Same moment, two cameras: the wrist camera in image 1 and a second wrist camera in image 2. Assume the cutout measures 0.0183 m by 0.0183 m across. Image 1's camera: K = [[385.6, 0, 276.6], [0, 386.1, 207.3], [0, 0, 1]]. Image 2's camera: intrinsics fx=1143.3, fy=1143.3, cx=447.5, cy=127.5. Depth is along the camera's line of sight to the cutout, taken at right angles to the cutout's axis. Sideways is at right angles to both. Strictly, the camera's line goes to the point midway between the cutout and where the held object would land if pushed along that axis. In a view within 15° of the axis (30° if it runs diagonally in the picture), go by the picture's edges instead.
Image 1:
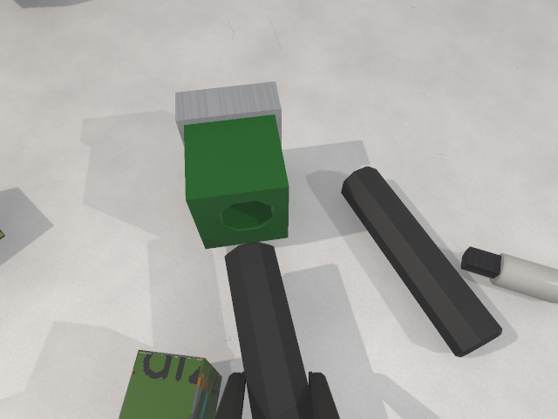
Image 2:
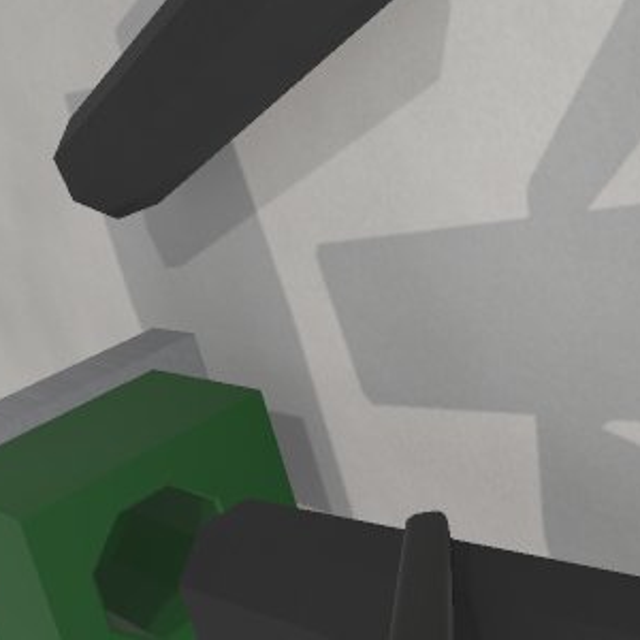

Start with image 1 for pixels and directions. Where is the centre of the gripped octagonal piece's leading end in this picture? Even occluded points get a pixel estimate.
x=249, y=252
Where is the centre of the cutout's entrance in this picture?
x=247, y=217
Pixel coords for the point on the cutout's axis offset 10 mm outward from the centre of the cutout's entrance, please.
x=250, y=242
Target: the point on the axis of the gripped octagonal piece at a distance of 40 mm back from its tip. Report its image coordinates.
x=274, y=373
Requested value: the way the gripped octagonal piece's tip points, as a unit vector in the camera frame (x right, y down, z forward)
[-0.22, -0.83, 0.51]
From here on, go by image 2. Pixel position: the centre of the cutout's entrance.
x=167, y=562
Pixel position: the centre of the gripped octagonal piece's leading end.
x=241, y=572
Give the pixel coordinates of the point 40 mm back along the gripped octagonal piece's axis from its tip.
x=440, y=633
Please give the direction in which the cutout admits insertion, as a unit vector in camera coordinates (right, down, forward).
[-0.66, 0.07, 0.75]
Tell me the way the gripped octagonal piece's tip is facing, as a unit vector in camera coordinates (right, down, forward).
[-0.64, 0.14, 0.76]
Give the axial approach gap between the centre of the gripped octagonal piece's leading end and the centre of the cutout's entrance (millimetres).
12.1 mm
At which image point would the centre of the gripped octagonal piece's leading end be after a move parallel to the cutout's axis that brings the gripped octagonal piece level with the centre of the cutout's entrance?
x=193, y=552
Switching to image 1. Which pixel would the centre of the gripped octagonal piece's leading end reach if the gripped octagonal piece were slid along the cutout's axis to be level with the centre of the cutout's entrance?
x=245, y=222
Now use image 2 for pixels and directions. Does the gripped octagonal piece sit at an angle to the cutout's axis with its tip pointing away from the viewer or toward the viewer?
Away
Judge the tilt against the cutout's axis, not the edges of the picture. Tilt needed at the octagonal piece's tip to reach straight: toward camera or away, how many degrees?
Toward, 4°
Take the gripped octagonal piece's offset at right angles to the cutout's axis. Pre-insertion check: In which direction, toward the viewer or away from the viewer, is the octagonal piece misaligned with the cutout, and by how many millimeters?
Away from the viewer, 3.1 mm
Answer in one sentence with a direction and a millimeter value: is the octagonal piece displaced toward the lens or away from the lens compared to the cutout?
It is displaced 3.1 mm away from the lens.
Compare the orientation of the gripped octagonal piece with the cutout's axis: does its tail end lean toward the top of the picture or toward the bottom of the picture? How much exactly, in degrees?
Up, 3°
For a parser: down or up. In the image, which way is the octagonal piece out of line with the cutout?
up
